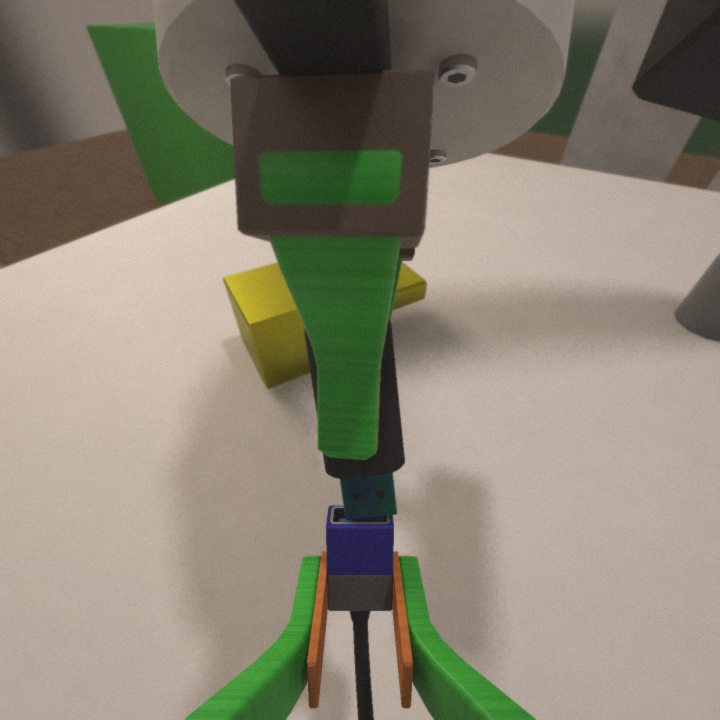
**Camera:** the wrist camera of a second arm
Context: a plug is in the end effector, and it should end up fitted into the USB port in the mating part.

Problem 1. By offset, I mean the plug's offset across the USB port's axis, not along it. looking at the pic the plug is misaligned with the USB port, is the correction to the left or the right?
to the left
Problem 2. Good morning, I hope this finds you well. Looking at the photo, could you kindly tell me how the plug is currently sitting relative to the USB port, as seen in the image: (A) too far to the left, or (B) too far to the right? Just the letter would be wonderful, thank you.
B
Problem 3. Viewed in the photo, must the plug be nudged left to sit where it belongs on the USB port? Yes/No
Yes
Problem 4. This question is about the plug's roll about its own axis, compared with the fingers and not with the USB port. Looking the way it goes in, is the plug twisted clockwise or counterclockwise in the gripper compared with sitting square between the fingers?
It's twisted counterclockwise in the gripper.
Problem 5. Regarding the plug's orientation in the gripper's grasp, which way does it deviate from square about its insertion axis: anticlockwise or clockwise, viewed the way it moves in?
Anticlockwise
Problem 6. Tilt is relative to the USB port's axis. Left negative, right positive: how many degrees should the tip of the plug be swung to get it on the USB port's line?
-6.8°
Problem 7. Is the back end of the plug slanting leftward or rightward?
It slants leftward.
